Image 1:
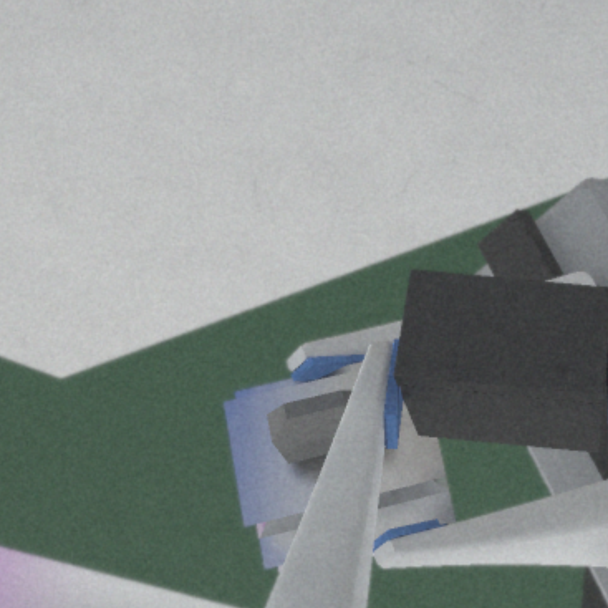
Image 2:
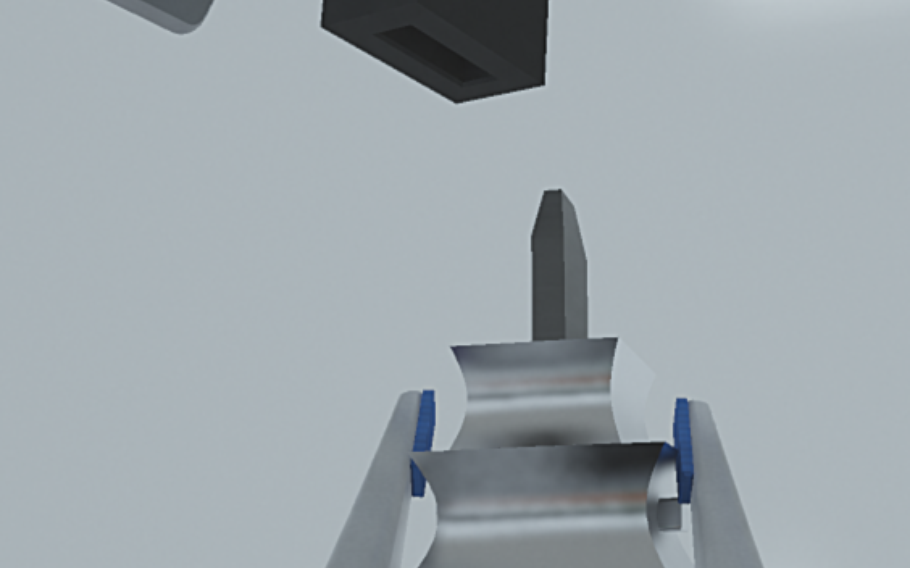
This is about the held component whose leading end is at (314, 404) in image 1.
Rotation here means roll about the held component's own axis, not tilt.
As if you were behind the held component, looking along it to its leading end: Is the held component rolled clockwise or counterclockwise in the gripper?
Counterclockwise
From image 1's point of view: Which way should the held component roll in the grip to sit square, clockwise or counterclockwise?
Counterclockwise
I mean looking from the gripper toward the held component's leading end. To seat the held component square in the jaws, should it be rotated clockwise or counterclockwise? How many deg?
13° clockwise
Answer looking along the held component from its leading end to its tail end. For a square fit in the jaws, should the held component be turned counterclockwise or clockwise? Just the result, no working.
Counterclockwise
